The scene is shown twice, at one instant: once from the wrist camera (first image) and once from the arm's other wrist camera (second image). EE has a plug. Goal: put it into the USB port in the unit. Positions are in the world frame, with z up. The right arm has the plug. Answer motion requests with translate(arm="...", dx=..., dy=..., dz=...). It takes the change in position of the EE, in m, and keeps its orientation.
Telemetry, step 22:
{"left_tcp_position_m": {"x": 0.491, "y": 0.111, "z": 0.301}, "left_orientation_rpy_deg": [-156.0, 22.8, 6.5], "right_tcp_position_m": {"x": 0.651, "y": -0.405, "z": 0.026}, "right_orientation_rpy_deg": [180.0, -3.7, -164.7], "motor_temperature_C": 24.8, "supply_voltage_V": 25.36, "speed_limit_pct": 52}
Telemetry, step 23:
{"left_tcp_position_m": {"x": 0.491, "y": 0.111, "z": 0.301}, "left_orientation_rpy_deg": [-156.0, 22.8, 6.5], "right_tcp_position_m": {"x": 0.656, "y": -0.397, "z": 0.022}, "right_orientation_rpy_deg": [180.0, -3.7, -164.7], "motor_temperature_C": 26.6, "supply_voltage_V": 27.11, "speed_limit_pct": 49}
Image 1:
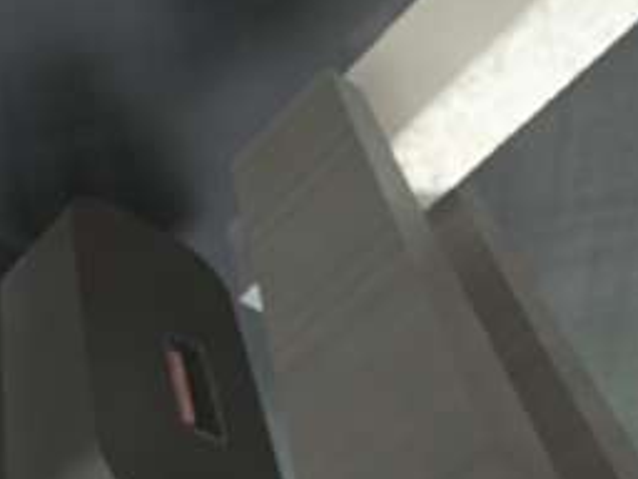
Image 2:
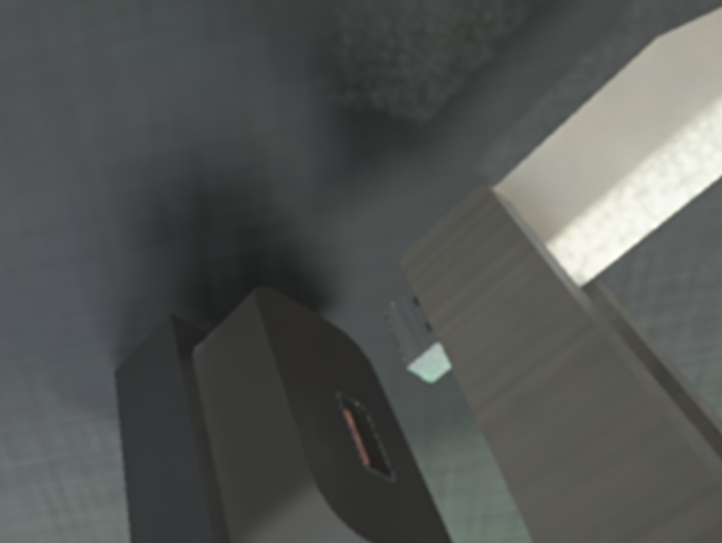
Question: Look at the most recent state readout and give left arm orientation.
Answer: [-156.0, 22.8, 6.5]

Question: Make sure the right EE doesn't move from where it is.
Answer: translate(arm="right", dx=0.000, dy=0.000, dz=0.000)
